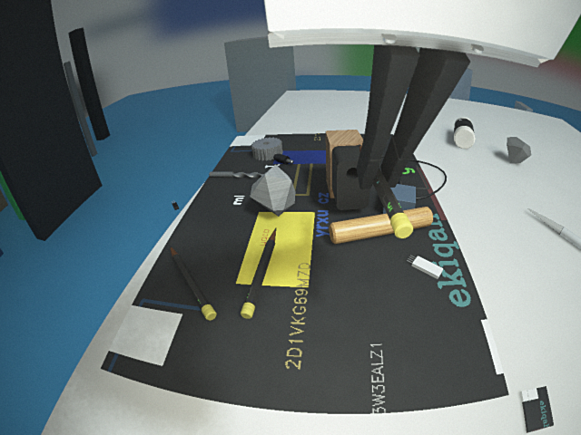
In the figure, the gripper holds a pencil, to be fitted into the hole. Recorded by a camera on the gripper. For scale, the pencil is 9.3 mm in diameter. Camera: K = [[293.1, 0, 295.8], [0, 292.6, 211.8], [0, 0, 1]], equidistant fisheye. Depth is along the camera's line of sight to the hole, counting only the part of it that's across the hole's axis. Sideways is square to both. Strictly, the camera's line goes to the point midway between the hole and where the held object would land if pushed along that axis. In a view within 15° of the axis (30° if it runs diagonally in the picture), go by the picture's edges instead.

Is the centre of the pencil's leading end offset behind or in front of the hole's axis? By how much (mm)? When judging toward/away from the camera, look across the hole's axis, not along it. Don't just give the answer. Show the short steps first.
Leading end at (359, 144), hole at (352, 173)
Gap along the axis ≈ 38.1 mm
Pushed straight in, it lands at (350, 127)
Its miss has a component of 42.9 px toward the viewer
Scale that way ≈ 0.97 px/mm
Offset = 42.9 / 0.97 = 44.2 mm
Answer: 44.2 mm in front
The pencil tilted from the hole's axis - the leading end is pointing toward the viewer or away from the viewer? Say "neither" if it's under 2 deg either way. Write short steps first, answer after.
If it were straight, the pencil would be seen about 27° from end-on
It's seen about 26° from end-on
Its rear end leans 27 - 26 = 1° toward the viewer, so its leading end points away from the viewer
Answer: neither
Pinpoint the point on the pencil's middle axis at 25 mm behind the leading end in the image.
(367, 158)
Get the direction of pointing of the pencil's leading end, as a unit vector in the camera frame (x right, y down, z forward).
[-0.03, -0.59, 0.81]
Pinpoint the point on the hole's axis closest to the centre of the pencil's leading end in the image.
(361, 195)
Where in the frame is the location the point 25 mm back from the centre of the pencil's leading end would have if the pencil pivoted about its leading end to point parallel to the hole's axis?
(367, 158)
